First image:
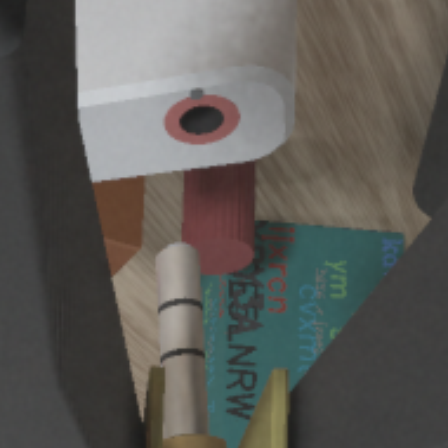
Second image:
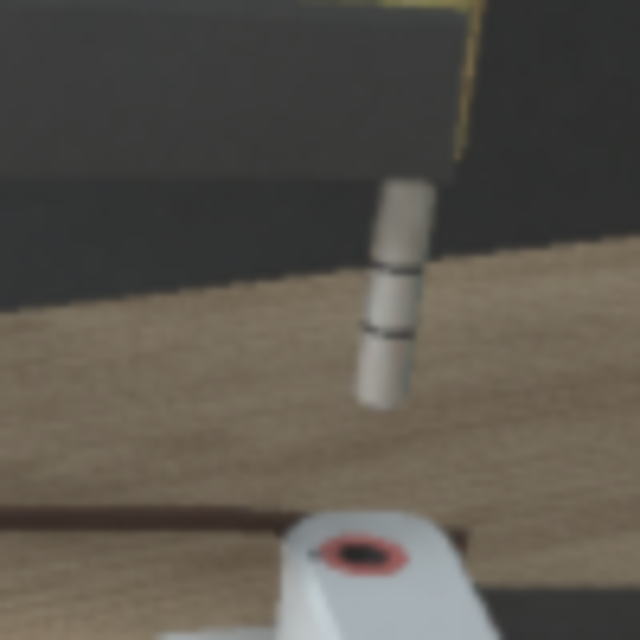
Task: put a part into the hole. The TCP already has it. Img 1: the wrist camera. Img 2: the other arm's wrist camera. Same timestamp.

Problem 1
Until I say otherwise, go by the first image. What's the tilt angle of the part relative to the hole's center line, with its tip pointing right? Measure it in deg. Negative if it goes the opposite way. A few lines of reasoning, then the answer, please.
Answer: Tip at (177, 250)
20 mm back along its center line: (183, 379)
If it were straight, that would be at (172, 378)
The difference has a component of 11.8 px right
At about 7.04 px/mm, that's 11.8 / 7.04 = 1.7 mm
Its tail end leans asin(1.7 / 20) = 5° that way, so its tip points left
=> -5

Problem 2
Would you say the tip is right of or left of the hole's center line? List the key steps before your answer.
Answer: Tip at (177, 250), hole at (201, 120)
Gap along the axis ≈ 21.5 mm
Pushed straight in, it lands at (182, 119)
Its miss has a component of 19.5 px left
Scale that way ≈ 6.71 px/mm
Offset = 19.5 / 6.71 = 2.9 mm
=> left
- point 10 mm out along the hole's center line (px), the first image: (199, 180)
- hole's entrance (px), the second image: (362, 555)
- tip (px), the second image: (379, 403)
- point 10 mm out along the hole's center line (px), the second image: (371, 482)
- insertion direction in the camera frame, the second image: [-0.08, 0.81, 0.58]
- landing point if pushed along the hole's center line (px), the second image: (361, 566)
